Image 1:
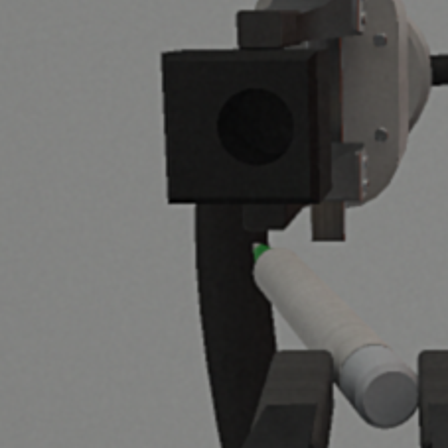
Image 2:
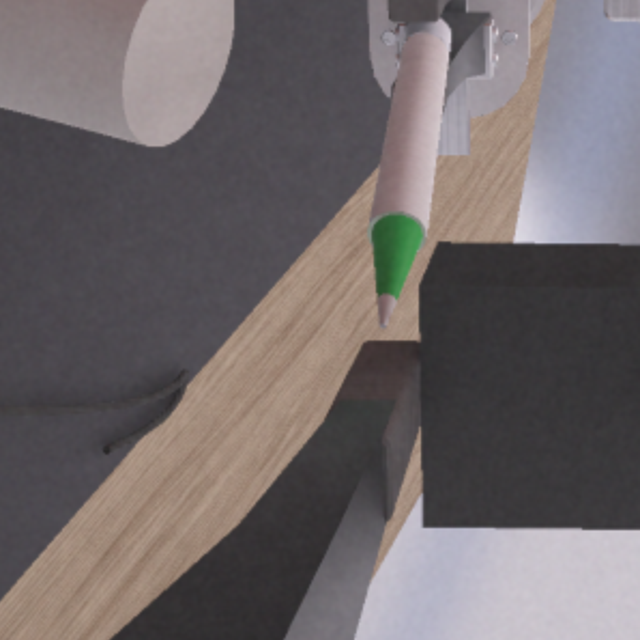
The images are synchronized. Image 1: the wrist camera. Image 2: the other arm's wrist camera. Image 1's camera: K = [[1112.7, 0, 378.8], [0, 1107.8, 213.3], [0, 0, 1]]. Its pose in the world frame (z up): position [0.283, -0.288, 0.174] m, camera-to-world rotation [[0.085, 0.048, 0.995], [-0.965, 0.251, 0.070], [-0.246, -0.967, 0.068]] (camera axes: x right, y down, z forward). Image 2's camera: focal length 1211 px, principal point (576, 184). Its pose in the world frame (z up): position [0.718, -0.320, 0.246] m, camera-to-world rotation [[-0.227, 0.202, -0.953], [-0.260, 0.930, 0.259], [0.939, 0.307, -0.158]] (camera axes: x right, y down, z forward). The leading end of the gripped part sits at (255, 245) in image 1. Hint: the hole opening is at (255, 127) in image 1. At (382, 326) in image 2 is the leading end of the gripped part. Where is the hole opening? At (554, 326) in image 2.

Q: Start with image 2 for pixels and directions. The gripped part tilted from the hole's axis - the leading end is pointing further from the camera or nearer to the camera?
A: further
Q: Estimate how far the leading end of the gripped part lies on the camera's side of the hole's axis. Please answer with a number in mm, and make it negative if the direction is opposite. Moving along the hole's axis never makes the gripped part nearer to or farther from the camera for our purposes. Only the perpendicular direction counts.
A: -7.8
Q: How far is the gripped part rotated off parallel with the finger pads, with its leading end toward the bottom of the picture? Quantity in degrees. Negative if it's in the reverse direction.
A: +18
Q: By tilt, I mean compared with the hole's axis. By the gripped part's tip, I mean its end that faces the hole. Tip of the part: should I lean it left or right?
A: Left.
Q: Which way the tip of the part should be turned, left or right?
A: It should be turned to the left.
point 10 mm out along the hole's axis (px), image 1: (247, 131)
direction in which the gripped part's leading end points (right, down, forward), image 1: [-0.30, -0.20, 0.93]
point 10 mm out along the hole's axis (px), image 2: (555, 306)
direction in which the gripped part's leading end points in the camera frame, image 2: [0.03, 0.57, -0.82]
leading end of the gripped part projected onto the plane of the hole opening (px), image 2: (381, 328)
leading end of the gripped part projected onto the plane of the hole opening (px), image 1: (256, 244)
